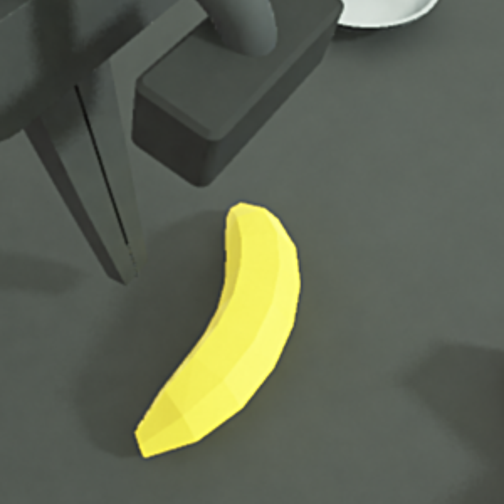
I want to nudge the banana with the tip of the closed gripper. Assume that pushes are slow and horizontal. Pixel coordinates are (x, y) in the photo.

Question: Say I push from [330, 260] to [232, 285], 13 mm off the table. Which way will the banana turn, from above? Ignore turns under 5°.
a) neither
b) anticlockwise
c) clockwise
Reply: b
